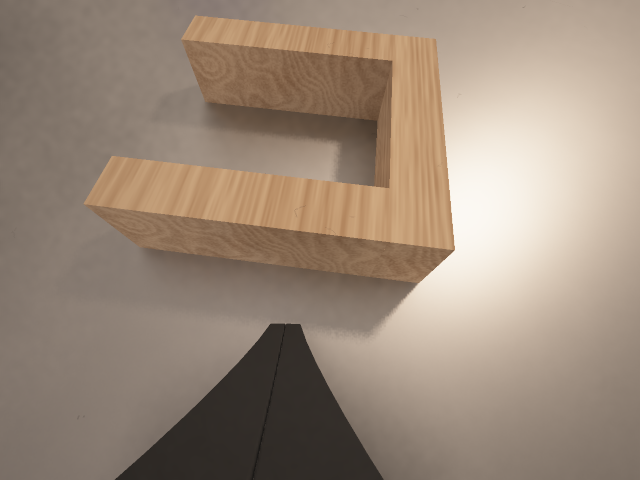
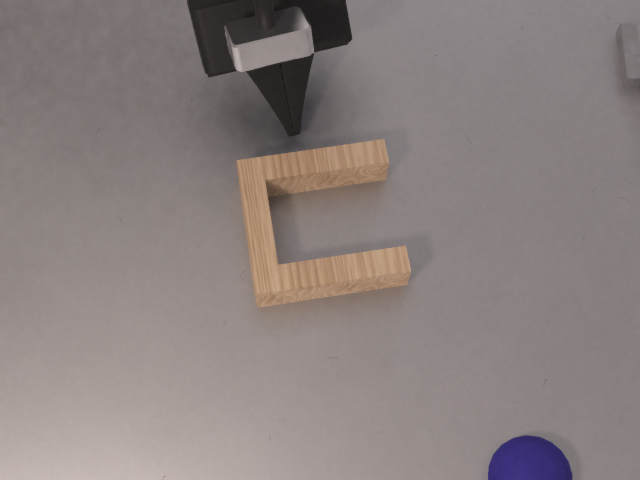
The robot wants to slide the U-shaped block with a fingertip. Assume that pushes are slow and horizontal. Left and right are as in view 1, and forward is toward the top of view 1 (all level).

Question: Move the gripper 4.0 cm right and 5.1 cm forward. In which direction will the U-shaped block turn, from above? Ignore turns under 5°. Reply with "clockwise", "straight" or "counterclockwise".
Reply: counterclockwise
